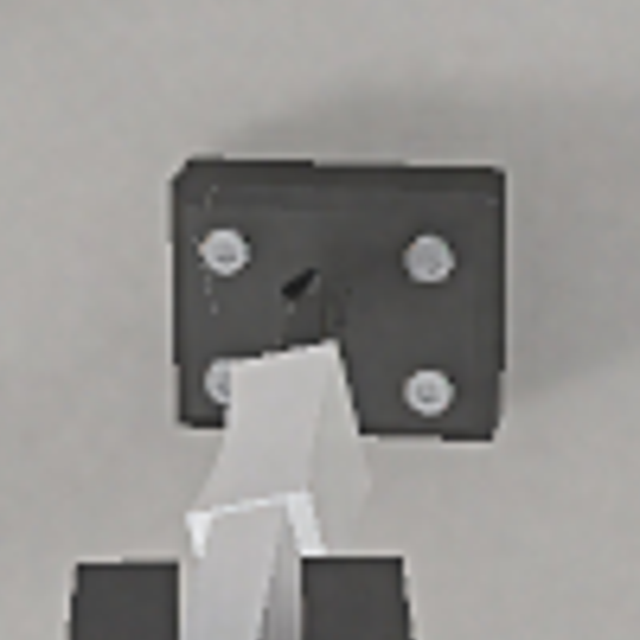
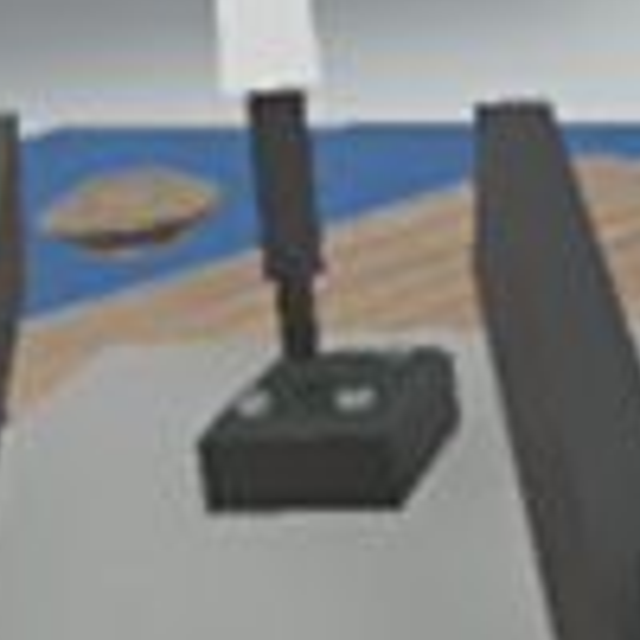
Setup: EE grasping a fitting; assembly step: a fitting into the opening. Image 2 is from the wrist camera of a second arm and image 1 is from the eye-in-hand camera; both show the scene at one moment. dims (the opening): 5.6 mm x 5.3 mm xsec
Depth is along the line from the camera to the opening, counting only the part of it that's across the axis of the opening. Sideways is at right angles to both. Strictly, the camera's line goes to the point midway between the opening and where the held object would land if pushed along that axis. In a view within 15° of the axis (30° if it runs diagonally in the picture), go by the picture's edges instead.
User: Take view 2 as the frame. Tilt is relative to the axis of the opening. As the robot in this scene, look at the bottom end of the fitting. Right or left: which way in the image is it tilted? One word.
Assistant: left

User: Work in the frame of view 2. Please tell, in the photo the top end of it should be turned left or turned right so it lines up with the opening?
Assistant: left

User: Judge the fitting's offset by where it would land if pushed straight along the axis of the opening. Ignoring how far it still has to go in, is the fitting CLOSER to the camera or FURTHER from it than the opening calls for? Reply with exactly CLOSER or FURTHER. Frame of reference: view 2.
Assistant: FURTHER

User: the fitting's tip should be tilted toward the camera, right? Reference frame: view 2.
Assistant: no

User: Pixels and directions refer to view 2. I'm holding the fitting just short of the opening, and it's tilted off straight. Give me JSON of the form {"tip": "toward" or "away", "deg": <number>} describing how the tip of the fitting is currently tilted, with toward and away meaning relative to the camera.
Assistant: {"tip": "toward", "deg": 6.0}

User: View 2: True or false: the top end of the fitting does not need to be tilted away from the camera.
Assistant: True
